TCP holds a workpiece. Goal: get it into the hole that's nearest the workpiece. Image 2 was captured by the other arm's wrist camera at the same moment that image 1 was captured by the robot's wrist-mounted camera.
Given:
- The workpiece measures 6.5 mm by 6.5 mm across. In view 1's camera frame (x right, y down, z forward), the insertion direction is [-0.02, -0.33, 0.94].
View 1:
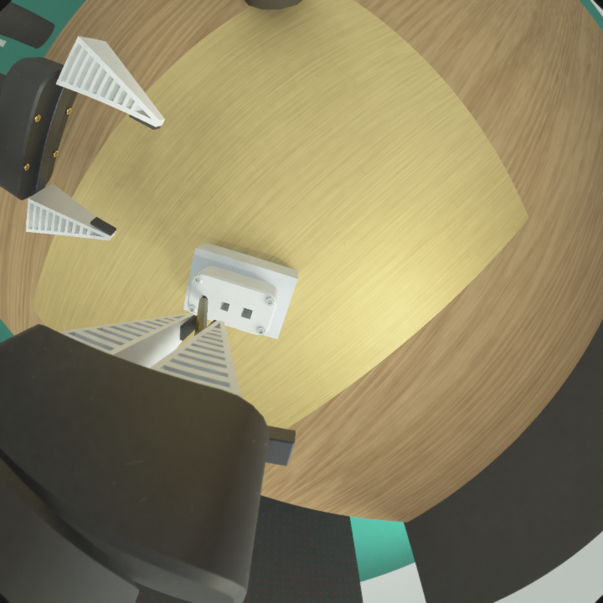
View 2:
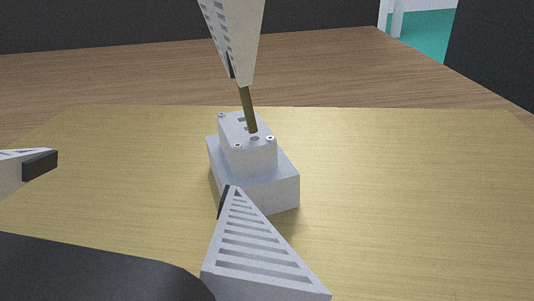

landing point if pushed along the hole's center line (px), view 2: [254, 137]

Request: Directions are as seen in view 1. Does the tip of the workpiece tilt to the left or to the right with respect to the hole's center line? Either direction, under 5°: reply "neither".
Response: left
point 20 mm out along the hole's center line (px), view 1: [193, 309]
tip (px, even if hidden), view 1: [203, 302]
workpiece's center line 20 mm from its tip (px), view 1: [202, 313]
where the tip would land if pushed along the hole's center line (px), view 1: [205, 300]

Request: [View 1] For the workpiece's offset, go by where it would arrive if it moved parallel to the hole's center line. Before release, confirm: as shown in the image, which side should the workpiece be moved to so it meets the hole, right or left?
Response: Left
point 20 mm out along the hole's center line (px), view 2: [252, 112]
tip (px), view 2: [253, 132]
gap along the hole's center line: 4.0 mm
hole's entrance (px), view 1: [203, 299]

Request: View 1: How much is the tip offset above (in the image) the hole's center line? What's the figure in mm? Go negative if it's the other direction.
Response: -0.4
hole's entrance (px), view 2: [254, 138]
